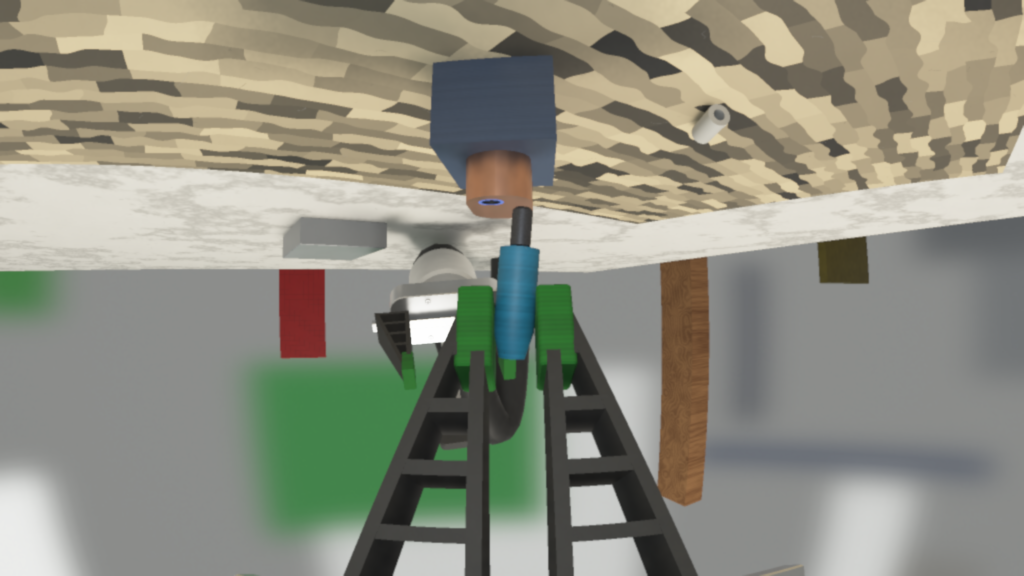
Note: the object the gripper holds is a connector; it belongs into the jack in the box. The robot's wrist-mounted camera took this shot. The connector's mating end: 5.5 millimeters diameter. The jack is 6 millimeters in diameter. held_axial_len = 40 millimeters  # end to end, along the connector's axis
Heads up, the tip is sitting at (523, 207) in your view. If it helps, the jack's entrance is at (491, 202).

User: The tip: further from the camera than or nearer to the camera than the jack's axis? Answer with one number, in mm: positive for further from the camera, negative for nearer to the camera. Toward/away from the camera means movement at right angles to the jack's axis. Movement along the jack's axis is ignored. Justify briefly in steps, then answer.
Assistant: Tip at (523, 207), jack at (491, 202)
Gap along the axis ≈ 6.2 mm
Pushed straight in, it lands at (522, 185)
Its miss has a component of 16.6 px nearer to the camera
Scale that way ≈ 0.84 px/mm
Offset = 16.6 / 0.84 = 19.8 mm
Final answer: -19.8

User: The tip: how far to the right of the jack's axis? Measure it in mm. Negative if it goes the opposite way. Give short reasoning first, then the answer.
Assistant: Tip at (523, 207), jack at (491, 202)
Gap along the axis ≈ 6.2 mm
Pushed straight in, it lands at (522, 185)
Its miss has a component of 31.5 px to the right
Scale that way ≈ 3.47 px/mm
Offset = 31.5 / 3.47 = 9.1 mm
Final answer: 9.1

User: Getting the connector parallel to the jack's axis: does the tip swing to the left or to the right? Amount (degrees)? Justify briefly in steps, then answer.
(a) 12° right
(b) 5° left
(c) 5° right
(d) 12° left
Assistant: Tip at (523, 207)
30 mm back along its center line: (514, 321)
If it were straight, that would be at (525, 321)
The difference has a component of 10.8 px to the left
At about 3.84 px/mm, that's 10.8 / 3.84 = 2.8 mm
Its tail end leans asin(2.8 / 30) = 5° that way, so its tip points to the right
Final answer: b
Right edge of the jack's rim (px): (500, 202)
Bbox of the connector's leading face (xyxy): [515, 206, 530, 209]
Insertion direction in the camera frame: [-0.02, -1.00, 0.04]
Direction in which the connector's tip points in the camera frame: [0.08, -1.00, 0.03]
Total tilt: 5°
